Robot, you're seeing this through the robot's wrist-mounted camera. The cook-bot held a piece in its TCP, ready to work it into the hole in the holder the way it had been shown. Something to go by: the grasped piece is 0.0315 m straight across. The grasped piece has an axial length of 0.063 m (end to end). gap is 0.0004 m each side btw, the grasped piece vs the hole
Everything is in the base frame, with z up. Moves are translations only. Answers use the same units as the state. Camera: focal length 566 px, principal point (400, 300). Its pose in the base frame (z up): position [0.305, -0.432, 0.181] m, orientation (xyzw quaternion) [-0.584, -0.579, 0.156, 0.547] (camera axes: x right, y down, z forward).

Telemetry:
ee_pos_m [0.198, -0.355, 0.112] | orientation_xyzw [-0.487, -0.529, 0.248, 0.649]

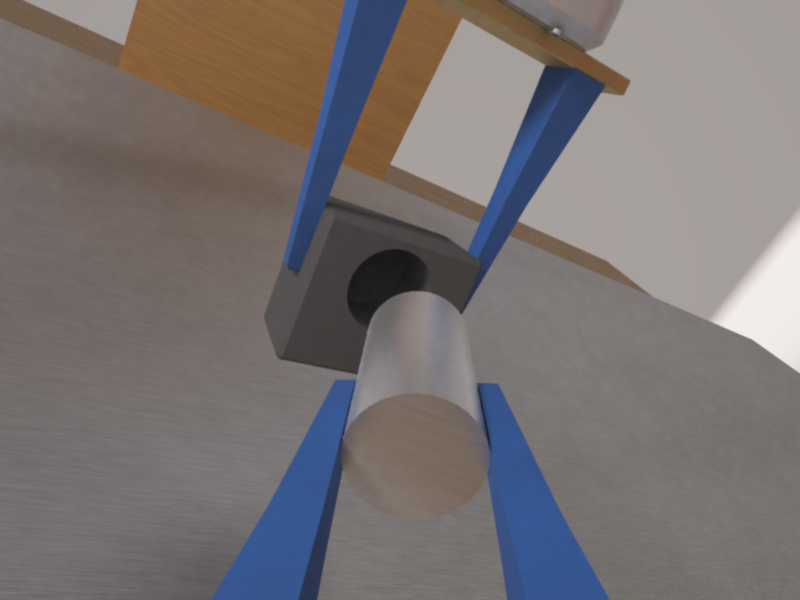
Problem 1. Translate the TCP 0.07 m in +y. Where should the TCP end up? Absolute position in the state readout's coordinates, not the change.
[0.198, -0.285, 0.112]
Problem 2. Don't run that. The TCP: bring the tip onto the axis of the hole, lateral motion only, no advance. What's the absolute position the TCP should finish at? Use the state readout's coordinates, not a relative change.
[0.197, -0.355, 0.116]
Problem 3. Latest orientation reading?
[-0.487, -0.529, 0.248, 0.649]
